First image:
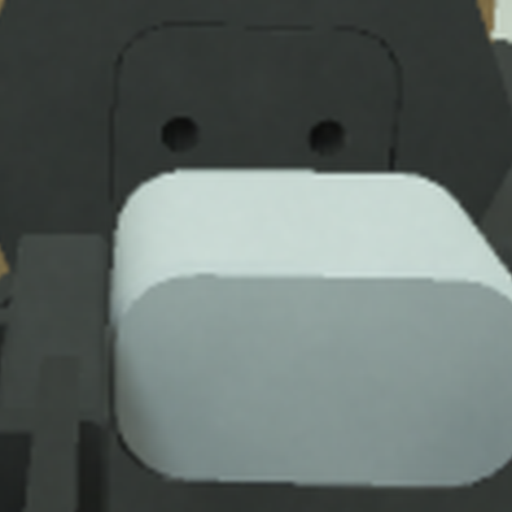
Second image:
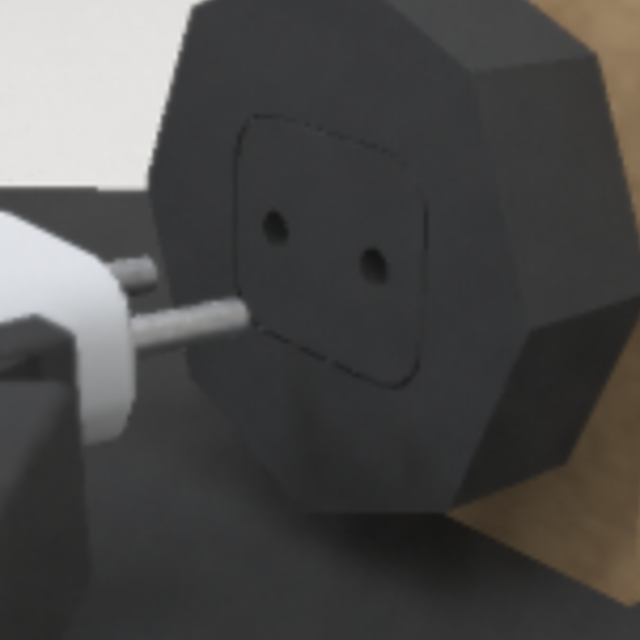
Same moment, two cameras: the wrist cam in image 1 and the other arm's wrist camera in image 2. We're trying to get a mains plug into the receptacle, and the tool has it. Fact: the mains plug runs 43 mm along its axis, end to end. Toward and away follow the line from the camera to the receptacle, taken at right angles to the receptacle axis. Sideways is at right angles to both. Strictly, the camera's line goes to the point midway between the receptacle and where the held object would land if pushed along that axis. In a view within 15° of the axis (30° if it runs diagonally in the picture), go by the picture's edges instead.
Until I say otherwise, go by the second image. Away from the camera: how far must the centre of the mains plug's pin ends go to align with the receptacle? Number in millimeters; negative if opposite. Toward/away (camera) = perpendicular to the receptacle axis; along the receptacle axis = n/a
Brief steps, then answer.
The second image: tip at (194, 294), receptacle at (322, 248)
The first image: tip at (272, 204), receptacle at (254, 136)
Let g be the gap along the axis, d the offset away from the second image's camera, and s the offset downward in the second image
s ≈ 2.0 mm
In the second image it looks 15.7 mm out along the axis: 0.79 g + 0.61 d = 15.7
In the first image it looks -0.7 mm across the axis (right is positive): -1.0 d + 0.01 s = -0.7
Solving: g = 19.3 mm, d = 0.7 mm
Answer: -0.7

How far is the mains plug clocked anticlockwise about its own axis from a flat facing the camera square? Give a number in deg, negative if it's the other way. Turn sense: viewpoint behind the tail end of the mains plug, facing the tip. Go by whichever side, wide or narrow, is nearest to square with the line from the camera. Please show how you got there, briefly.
Across its tip, its midline runs from (194, 311) to (194, 277)
Square to the camera, that would run from (197, 312) to (190, 276)
So it's rolled about 21° clockwise
Answer: -21

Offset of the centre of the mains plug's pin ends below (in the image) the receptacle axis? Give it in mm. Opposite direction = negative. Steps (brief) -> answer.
Tip at (194, 294), receptacle at (322, 248)
Gap along the axis ≈ 19.4 mm
Pushed straight in, it lands at (323, 264)
Its miss has a component of 15.9 px toward the bottom of the picture
Scale that way ≈ 8.14 px/mm
Offset = 15.9 / 8.14 = 2.0 mm
Answer: 2.0

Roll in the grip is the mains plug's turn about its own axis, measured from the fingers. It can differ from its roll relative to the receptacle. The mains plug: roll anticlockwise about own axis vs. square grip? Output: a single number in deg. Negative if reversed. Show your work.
Across its tip, its midline runs from (194, 311) to (194, 277)
Square in the fingers, that would run from (194, 311) to (194, 277)
So it's rolled about 0°
Answer: 0

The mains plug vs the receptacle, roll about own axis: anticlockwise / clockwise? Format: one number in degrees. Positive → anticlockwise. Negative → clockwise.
1
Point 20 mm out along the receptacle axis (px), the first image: (273, 188)
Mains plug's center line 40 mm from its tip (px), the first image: (316, 363)
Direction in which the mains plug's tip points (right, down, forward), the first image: [0.05, -0.22, 0.97]
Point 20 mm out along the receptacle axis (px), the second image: (189, 278)
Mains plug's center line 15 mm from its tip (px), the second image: (80, 315)
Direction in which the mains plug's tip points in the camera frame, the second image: [0.74, -0.11, 0.67]
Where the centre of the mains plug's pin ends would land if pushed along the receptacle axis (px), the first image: (254, 151)
